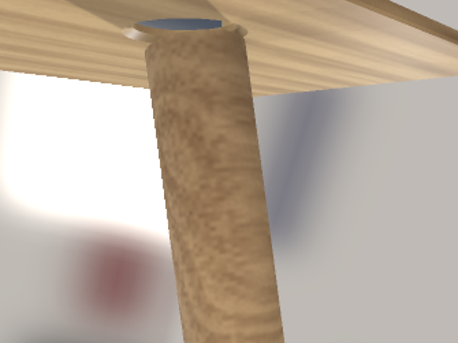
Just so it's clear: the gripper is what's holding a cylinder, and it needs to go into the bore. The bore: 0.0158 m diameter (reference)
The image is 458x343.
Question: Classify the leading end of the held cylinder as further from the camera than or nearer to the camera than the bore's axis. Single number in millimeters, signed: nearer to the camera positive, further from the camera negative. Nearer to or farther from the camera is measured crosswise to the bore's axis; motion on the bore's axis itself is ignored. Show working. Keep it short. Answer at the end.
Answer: Leading end at (195,49), bore at (185,32)
Gap along the axis ≈ 1.6 mm
Pushed straight in, it lands at (194,38)
Its miss has a component of 5.0 px further from the camera
Scale that way ≈ 1.4 px/mm
Offset = 5.0 / 1.4 = 3.6 mm
=> -3.6
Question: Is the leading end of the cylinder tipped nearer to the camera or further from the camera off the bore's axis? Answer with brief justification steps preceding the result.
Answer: If it were straight, the cylinder would be seen about 80° from end-on
It's seen about 71° from end-on
Its tail end leans 80 - 71 = 9° nearer to the camera, so its leading end points further from the camera
=> further
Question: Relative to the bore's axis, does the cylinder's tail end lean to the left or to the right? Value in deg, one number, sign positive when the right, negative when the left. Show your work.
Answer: Leading end at (195,49)
30 mm back along its center line: (221,244)
If it were straight, that would be at (200,245)
The difference has a component of 20.4 px to the right
At about 6.37 px/mm, that's 20.4 / 6.37 = 3.2 mm
Its tail end leans asin(3.2 / 30) = 6° that way, so its leading end points to the left
=> 6
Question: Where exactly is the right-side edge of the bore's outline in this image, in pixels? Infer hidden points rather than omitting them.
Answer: (238,33)
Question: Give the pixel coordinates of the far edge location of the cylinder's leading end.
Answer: (196,65)
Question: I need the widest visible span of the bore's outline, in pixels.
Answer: 108 px
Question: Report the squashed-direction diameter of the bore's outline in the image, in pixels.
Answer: 23 px
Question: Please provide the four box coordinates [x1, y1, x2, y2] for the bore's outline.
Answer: [131, 20, 239, 43]
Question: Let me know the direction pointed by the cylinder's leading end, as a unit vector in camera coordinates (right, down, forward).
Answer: [-0.13, -0.99, -0.03]
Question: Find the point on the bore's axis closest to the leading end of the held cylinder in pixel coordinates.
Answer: (185,44)
